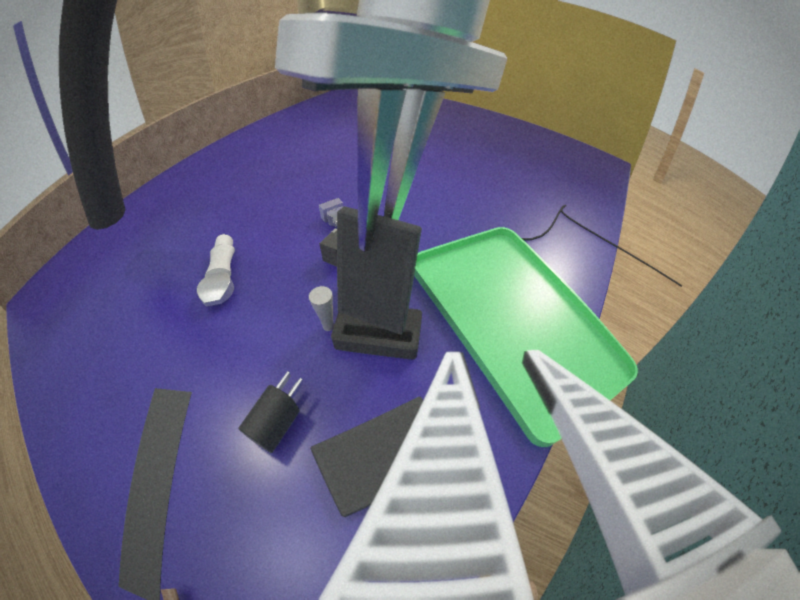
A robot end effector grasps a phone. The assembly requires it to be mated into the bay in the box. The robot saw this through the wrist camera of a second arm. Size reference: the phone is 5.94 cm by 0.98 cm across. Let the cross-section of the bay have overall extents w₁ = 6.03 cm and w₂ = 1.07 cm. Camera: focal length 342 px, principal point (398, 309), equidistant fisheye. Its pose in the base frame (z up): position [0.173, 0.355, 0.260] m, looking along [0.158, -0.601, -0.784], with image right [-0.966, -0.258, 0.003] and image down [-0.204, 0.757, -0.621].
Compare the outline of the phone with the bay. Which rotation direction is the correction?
Counterclockwise
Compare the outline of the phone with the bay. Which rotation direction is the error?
Clockwise
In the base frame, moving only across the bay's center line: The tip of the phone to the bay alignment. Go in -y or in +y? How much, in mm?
+y, 3 mm
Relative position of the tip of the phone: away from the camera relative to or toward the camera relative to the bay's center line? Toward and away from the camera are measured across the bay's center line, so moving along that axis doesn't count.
away
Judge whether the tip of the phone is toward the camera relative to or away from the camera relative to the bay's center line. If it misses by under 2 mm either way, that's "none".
away
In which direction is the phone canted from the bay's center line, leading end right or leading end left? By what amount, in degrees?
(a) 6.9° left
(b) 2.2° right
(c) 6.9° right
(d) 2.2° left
a
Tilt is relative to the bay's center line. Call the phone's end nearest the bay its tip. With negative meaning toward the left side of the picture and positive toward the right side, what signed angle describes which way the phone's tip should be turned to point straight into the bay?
+6.9°
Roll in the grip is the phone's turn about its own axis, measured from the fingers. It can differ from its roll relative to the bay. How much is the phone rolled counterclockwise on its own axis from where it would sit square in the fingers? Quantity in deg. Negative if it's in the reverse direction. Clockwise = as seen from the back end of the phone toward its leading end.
21.4
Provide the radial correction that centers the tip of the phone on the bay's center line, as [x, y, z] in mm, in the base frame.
[-6.0, 3.1, 0.0]
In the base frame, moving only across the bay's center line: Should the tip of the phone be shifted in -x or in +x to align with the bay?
-x
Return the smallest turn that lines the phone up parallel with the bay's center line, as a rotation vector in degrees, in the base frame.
[-10, 3, 0]
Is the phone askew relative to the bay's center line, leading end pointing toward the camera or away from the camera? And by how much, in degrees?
toward, 8.6°
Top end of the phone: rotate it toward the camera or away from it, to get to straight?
Toward
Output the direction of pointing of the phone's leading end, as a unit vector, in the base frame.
[0.06, 0.18, -0.98]
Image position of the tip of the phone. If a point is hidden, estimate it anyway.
(370, 320)
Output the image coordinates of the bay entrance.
(377, 332)
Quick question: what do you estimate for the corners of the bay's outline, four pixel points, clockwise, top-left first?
(344, 323), (412, 331), (411, 341), (341, 333)
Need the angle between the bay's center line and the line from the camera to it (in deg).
34.6°
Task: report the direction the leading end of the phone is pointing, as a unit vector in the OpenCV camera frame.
[-0.10, 0.74, 0.67]
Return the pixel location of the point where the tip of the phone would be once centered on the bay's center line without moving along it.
(376, 325)
